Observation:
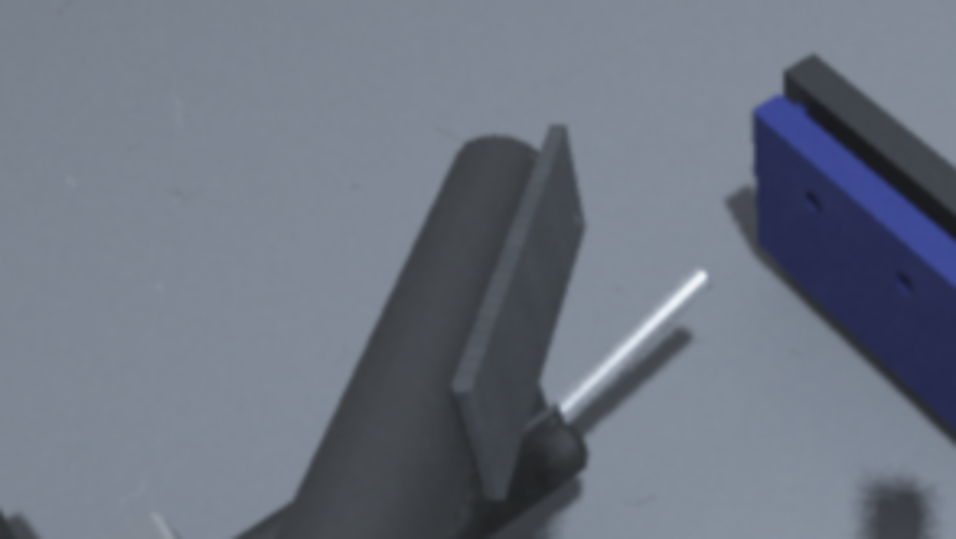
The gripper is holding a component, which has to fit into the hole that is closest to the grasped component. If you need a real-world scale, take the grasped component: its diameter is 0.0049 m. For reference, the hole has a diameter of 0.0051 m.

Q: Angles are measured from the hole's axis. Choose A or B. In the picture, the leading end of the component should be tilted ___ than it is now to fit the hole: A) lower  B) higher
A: A

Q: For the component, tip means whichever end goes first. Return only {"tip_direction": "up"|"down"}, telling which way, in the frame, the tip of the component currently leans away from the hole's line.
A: {"tip_direction": "up"}

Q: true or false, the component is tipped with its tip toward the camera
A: true

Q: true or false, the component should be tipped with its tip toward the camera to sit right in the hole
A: false
